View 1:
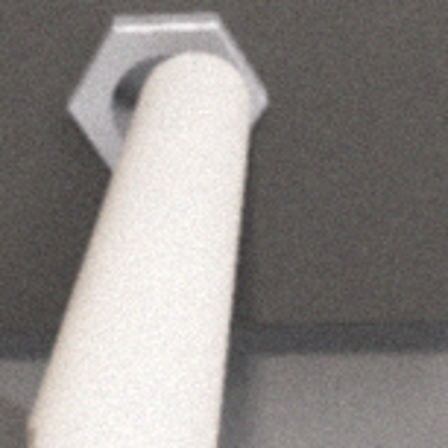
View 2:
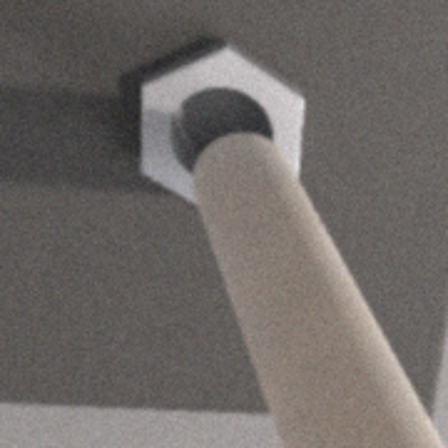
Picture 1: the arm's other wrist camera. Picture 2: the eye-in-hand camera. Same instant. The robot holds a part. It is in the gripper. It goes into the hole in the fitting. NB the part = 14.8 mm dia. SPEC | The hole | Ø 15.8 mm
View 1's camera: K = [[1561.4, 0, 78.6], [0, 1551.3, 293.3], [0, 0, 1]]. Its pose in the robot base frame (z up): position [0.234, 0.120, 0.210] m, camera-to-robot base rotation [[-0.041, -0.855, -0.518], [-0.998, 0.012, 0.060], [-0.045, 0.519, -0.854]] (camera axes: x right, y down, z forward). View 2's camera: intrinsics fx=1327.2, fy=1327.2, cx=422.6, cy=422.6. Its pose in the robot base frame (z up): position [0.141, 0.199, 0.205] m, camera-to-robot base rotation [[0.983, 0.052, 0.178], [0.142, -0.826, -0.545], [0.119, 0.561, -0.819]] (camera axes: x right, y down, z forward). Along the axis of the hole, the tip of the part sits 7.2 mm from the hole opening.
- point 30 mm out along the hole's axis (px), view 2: (220, 223)
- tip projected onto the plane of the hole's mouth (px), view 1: (194, 85)
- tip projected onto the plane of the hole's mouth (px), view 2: (241, 161)
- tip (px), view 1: (195, 107)
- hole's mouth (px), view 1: (167, 107)
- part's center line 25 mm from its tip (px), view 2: (270, 244)
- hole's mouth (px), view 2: (221, 136)

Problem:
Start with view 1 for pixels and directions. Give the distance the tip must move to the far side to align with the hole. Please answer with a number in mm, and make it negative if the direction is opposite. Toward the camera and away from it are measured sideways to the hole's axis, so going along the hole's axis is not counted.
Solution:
3.2

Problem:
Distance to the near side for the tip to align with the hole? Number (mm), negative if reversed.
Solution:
-3.2
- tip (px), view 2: (242, 180)
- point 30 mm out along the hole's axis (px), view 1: (168, 209)

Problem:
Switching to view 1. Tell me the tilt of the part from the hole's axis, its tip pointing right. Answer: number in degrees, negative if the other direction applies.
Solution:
4

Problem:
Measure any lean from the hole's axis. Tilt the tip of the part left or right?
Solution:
Left

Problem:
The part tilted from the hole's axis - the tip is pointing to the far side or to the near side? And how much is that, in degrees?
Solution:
far side, 8 degrees

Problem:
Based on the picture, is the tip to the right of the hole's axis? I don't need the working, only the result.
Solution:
yes

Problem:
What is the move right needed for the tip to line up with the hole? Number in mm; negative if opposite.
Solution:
-3.8
